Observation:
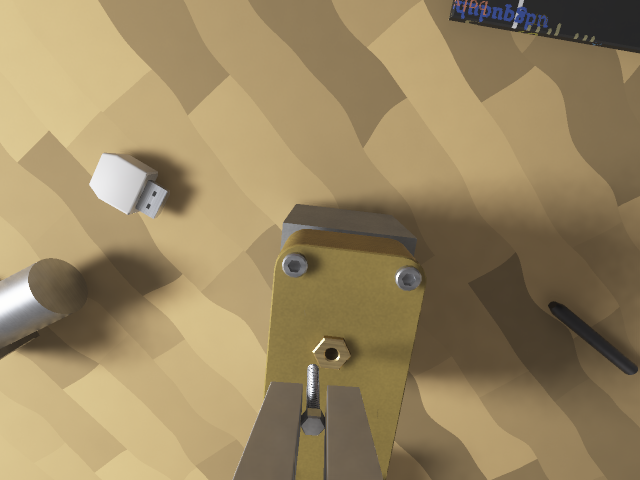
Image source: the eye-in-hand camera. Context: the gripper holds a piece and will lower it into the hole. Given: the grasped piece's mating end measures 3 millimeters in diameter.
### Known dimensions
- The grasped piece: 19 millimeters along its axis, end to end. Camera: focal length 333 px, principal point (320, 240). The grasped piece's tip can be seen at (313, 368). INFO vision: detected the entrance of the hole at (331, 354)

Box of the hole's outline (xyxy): [324, 348, 338, 360]
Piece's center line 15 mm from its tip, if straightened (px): (309, 412)

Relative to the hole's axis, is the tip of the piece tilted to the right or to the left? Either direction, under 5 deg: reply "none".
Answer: none

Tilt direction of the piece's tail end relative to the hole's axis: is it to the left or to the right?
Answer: Right
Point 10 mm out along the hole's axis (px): (332, 378)

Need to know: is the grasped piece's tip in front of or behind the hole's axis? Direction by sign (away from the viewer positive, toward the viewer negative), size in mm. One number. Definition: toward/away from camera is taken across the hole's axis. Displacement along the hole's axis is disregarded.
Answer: 0
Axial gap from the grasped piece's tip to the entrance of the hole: 7 mm
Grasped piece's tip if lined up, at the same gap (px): (331, 369)
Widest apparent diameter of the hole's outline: 14 px
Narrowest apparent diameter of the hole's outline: 12 px
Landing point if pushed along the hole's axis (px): (314, 353)
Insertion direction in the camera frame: [0.03, -0.24, 0.97]
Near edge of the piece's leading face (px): (313, 363)
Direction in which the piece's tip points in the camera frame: [-0.02, -0.24, 0.97]
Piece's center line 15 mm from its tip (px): (313, 412)
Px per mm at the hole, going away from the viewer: 3.2
